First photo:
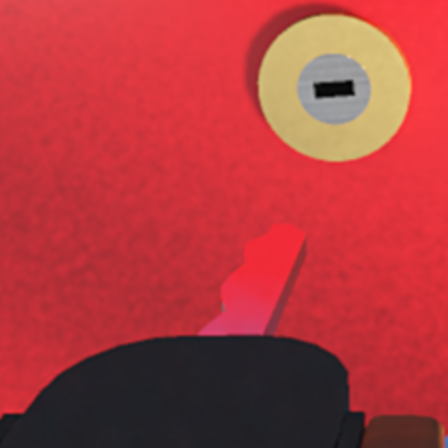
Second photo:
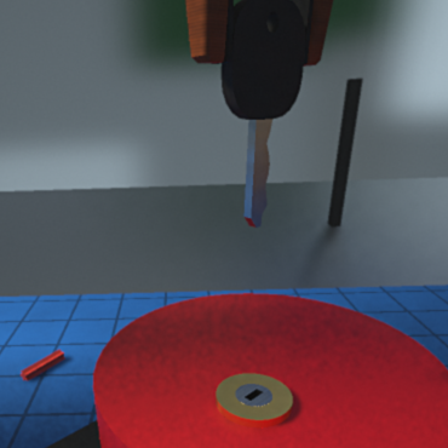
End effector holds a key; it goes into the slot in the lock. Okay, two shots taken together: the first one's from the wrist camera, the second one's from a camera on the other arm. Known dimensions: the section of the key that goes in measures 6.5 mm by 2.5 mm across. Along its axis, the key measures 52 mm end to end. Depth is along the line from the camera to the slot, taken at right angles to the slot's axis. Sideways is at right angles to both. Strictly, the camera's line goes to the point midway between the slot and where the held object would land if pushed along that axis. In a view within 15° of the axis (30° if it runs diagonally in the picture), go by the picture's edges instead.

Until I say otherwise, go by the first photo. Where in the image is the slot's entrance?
(334, 89)
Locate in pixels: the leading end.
(282, 234)
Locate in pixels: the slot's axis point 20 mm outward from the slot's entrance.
(315, 123)
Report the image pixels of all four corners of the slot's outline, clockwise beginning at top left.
(312, 82), (353, 79), (355, 96), (314, 99)
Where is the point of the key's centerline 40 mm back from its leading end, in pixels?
(183, 436)
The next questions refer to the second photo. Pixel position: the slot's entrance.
(253, 394)
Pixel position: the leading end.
(255, 226)
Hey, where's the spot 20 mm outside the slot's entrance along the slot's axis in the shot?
(257, 344)
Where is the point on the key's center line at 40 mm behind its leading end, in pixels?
(265, 59)
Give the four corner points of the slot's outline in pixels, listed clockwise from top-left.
(243, 397), (256, 388), (263, 392), (250, 401)
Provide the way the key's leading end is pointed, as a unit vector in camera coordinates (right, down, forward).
[0.03, 0.89, 0.45]
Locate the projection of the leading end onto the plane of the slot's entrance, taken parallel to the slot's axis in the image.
(244, 395)
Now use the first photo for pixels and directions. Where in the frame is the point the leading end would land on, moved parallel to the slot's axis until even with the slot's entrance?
(348, 99)
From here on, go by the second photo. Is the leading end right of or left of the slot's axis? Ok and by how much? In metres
left, 0.0029 m
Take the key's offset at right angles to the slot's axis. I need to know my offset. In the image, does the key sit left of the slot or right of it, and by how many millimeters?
Left of it, 2.9 mm
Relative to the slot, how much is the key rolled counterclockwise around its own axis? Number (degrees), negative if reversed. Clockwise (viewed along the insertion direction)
-4
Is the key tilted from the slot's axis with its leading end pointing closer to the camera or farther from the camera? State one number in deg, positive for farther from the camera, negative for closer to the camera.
0
